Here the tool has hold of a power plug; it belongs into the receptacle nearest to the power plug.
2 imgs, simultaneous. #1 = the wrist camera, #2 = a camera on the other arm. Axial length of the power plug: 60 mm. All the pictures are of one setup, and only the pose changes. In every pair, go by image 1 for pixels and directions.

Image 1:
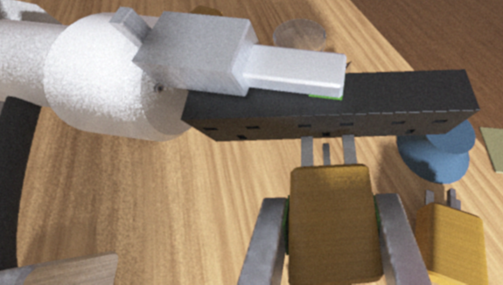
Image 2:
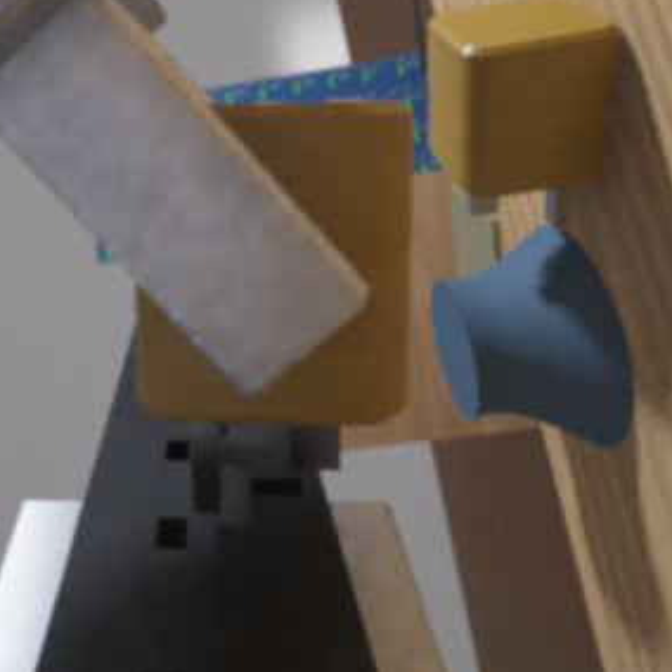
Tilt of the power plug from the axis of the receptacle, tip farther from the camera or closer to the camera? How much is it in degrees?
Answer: 1° farther
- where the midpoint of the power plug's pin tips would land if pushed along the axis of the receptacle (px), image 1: (326, 133)
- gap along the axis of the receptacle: 4.1 mm

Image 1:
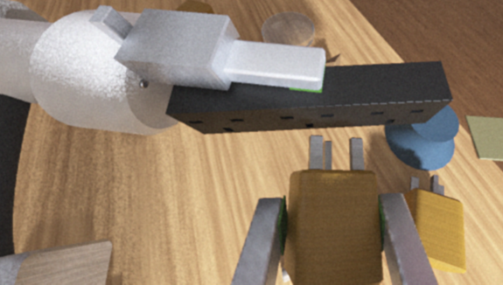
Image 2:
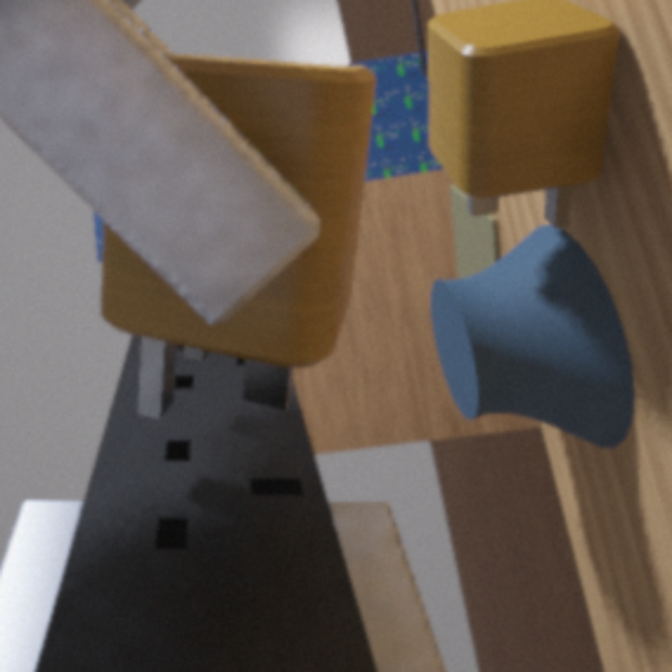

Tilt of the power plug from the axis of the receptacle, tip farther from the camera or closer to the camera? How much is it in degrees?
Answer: 4° closer
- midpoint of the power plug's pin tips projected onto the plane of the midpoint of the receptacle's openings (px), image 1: (329, 120)
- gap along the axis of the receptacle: 10.9 mm

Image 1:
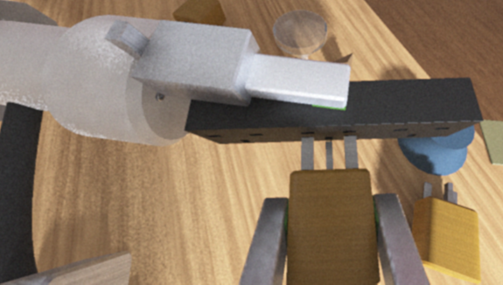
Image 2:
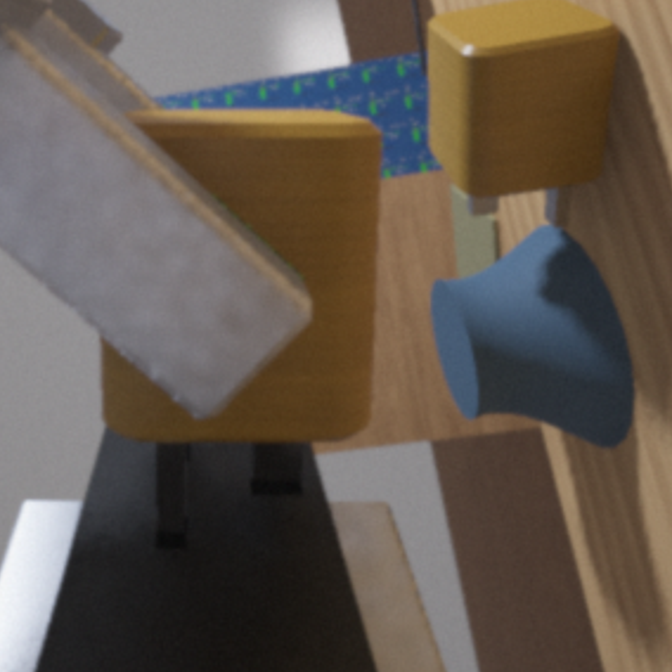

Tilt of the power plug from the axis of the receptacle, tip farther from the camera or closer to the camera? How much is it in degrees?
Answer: 0°
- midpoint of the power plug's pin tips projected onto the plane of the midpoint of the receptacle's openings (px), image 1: (328, 135)
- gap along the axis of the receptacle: 2.2 mm
